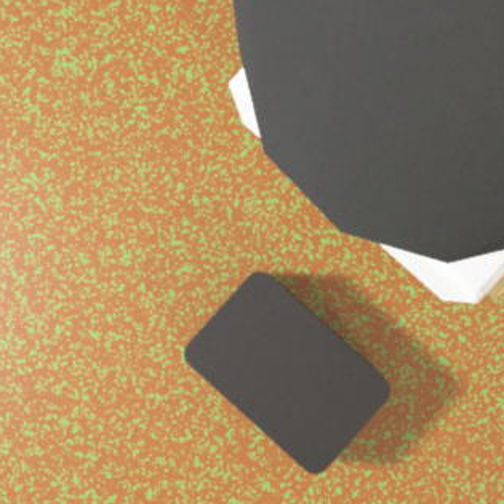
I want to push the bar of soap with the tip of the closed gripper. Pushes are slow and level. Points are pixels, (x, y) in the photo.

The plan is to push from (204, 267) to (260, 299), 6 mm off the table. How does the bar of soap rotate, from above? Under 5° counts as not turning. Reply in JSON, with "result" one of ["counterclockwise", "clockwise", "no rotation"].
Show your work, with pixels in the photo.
In the photo, it goes mostly right.
The center of mass is at (287, 368).
The push's line passes above the center of mass.
Pushing right, above the center of mass, turns it clockwise.
Answer: {"result": "clockwise"}
